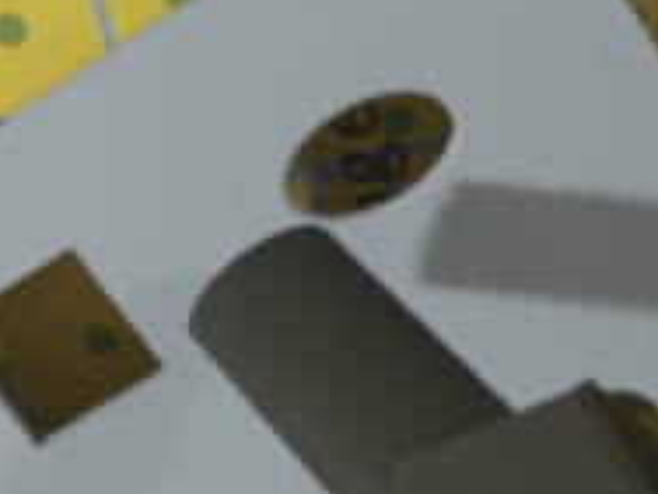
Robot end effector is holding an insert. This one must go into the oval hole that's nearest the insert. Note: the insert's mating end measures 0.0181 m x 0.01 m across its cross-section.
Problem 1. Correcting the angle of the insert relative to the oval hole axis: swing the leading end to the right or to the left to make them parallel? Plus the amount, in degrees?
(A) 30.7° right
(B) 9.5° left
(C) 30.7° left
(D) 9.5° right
A
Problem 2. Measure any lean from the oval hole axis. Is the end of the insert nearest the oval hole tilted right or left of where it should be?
left
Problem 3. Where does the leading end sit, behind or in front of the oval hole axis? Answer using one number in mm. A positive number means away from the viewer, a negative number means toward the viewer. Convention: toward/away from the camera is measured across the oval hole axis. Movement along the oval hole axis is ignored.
8.4
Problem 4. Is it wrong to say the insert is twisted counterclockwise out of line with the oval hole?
Yes
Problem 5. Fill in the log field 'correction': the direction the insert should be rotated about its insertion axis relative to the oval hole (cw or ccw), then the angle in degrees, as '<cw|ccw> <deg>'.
ccw 7.8
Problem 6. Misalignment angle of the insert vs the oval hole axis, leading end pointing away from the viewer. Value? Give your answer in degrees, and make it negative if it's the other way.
-5.7
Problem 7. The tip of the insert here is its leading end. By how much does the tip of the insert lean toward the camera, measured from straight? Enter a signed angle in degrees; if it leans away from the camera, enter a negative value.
5.7°
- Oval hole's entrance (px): (370, 158)
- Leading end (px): (260, 284)
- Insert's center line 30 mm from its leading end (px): (410, 441)
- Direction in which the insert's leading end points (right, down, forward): [-0.42, -0.45, 0.79]
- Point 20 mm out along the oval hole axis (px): (369, 236)
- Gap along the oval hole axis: 15.3 mm
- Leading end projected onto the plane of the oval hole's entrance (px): (267, 222)
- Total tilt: 31.2°
